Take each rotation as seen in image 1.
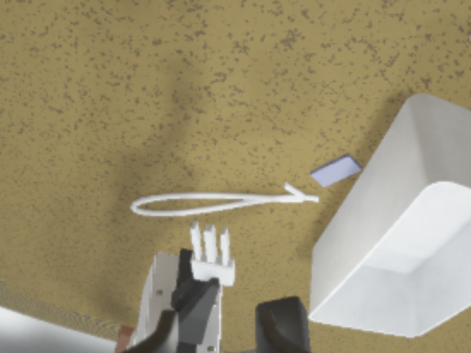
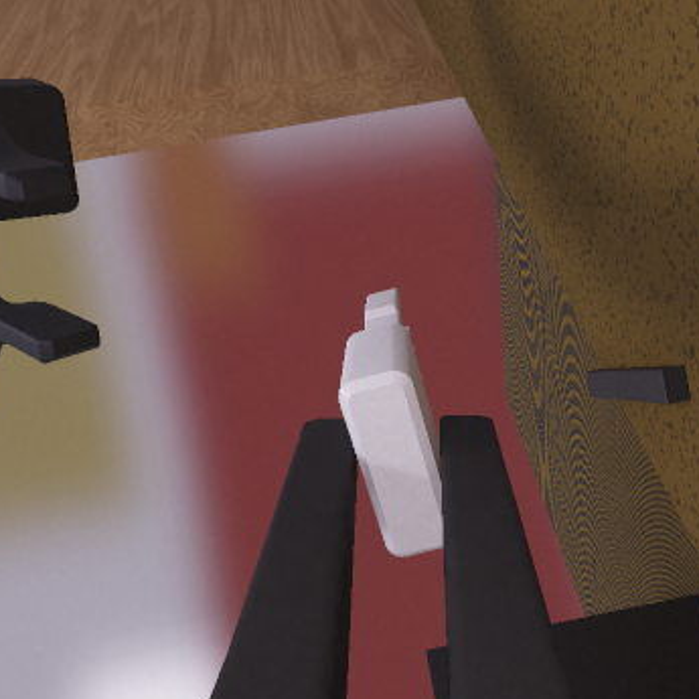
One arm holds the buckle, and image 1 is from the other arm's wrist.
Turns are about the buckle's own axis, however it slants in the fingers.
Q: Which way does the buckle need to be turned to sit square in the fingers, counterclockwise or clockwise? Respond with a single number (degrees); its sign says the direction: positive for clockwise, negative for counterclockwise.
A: -13
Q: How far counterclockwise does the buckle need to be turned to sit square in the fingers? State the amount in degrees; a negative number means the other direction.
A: 13
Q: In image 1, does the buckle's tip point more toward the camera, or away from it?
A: Toward
